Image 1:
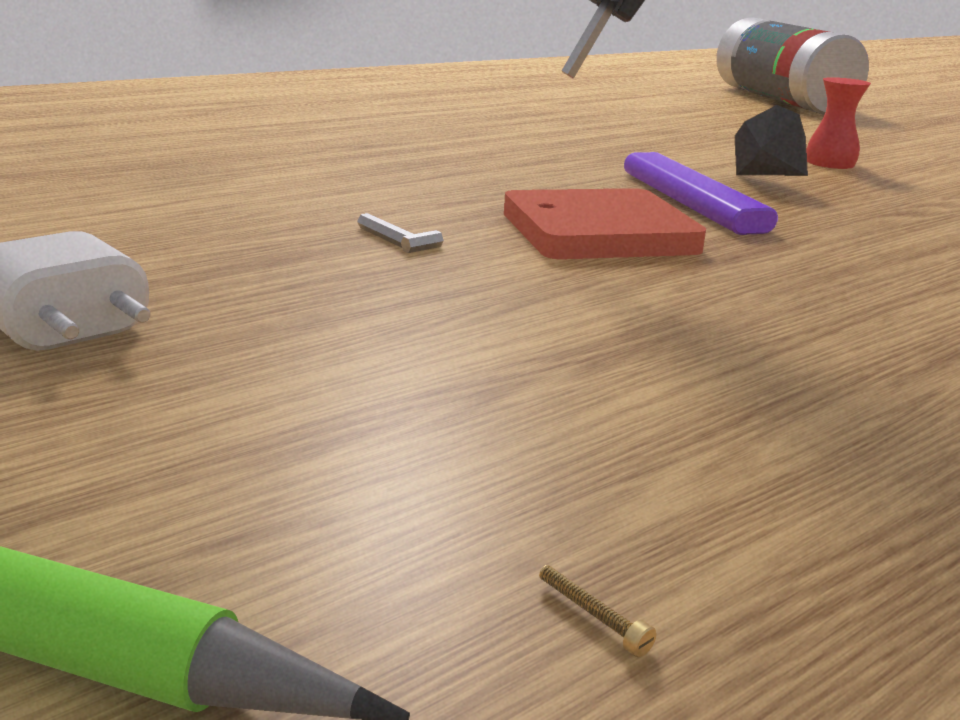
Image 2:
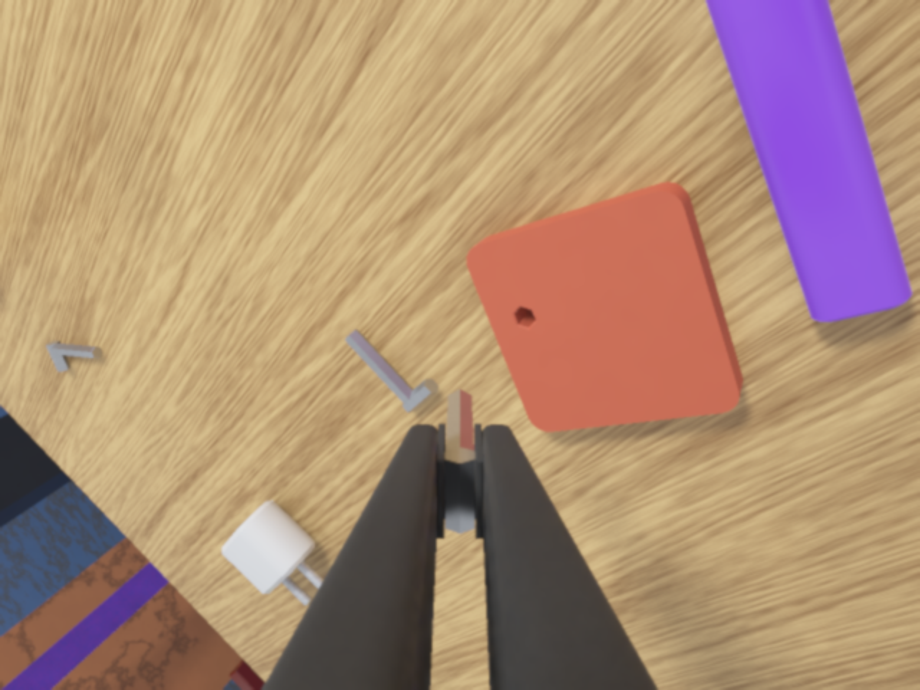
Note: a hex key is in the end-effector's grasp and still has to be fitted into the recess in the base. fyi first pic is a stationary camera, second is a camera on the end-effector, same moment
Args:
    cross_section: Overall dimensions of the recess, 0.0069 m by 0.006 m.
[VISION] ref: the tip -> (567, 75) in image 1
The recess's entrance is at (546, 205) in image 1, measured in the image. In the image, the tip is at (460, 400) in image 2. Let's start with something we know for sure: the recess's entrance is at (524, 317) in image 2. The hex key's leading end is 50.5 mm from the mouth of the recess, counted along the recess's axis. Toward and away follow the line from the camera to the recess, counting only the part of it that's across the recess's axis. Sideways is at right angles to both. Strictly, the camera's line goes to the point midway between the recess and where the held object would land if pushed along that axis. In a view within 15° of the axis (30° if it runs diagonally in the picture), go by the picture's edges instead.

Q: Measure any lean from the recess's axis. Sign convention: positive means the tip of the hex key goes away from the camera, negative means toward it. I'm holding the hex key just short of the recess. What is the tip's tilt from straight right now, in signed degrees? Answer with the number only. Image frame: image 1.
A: -9

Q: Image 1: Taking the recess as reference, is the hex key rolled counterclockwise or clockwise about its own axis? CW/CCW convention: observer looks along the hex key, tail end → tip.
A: clockwise

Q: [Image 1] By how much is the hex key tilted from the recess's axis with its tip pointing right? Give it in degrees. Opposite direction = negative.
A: -27

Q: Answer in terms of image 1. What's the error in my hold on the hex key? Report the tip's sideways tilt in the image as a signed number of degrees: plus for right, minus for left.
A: -27°

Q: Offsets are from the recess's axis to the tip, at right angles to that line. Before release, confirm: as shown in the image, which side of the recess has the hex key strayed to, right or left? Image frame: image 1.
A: Right

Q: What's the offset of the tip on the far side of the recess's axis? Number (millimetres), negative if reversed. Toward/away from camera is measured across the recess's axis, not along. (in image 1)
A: 2

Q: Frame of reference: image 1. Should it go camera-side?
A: Yes.
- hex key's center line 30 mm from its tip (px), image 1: (609, 2)
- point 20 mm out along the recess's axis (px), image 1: (550, 155)
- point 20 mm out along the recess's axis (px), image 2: (497, 347)
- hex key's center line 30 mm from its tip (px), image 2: (460, 461)
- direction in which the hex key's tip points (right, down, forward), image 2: [0.00, -0.31, 0.95]
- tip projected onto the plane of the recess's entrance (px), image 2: (536, 314)
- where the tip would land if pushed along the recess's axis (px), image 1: (556, 205)

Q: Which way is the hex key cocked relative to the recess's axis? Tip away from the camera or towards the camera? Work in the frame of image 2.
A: away

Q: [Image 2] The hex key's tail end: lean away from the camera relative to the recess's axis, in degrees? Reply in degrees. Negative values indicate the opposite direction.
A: -24
